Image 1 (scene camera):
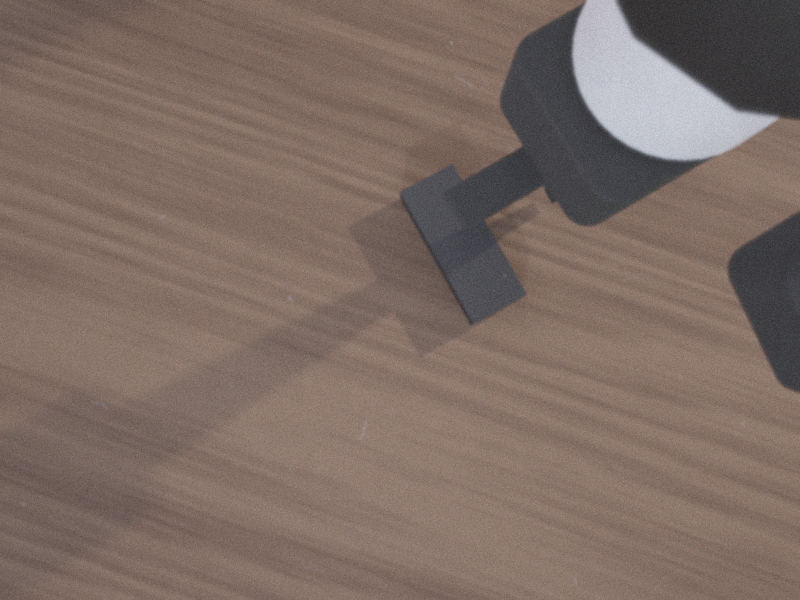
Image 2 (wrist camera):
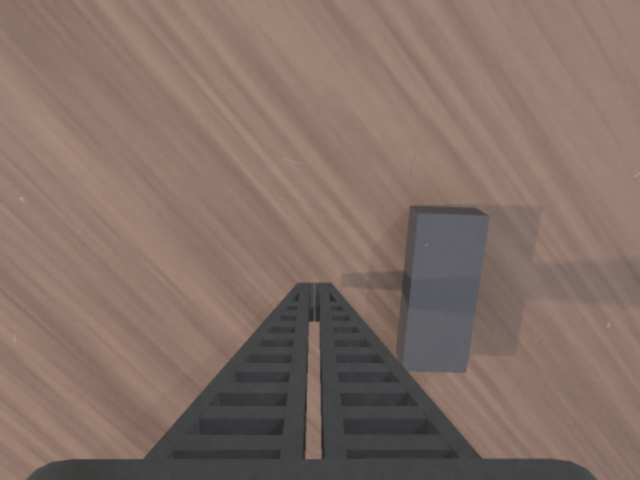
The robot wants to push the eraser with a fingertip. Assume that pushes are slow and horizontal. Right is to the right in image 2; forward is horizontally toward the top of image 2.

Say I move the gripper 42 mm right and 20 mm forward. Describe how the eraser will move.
It slides, and turns clockwise by about 25° (seen from above).

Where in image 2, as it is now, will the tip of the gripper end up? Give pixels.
[433, 236]

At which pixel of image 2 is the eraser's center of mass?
[438, 290]

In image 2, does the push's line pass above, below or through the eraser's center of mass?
Above it

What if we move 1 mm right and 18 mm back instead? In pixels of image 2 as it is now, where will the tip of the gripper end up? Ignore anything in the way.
[318, 335]
